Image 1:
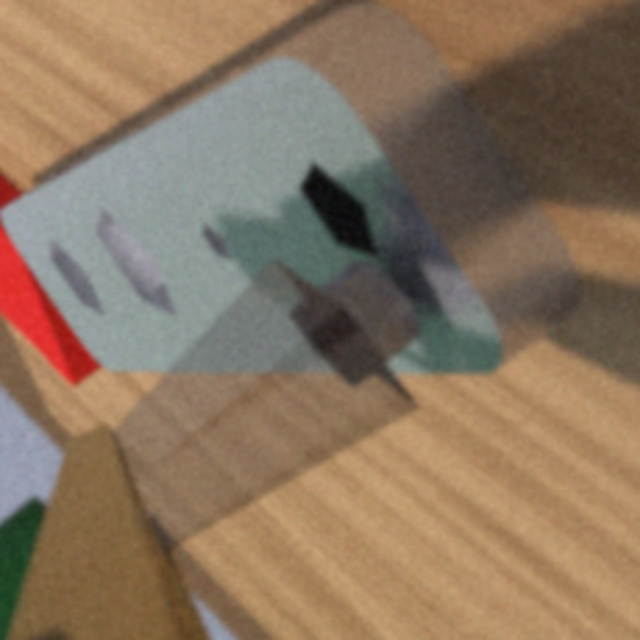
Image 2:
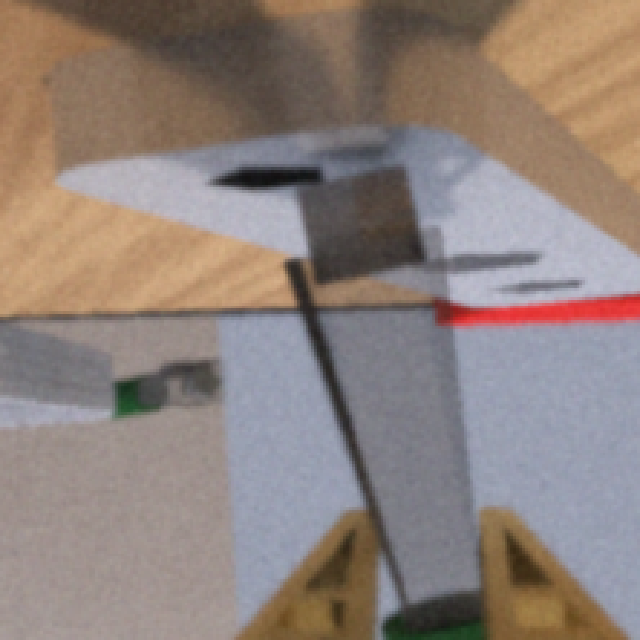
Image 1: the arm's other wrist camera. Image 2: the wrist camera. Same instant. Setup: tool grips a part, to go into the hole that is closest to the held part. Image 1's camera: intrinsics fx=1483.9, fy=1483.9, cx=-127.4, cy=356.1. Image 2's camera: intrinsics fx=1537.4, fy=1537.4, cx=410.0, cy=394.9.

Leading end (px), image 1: (390, 292)
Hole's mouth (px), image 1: (338, 211)
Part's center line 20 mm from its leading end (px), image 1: (236, 415)
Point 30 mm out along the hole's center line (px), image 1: (108, 377)
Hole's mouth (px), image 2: (269, 178)
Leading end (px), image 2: (351, 176)
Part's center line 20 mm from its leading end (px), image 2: (397, 388)
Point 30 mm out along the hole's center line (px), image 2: (291, 492)
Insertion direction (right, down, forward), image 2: [-0.07, -1.00, 0.05]
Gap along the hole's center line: 1.6 mm
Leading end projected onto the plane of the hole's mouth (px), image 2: (349, 159)
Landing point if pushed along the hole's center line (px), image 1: (402, 283)
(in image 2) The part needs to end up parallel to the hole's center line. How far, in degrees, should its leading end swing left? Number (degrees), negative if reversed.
-9
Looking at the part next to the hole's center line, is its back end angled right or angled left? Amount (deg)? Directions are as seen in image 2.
9 degrees right
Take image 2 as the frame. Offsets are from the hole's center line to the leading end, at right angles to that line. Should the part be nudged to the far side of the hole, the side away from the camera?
Yes
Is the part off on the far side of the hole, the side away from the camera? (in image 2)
No
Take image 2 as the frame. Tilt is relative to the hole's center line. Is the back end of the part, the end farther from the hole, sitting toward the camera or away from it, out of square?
Away from it
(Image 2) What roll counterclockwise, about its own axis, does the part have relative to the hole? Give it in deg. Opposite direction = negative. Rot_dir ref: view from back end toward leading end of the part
-16
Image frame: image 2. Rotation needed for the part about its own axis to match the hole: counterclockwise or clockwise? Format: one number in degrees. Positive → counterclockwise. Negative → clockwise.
16
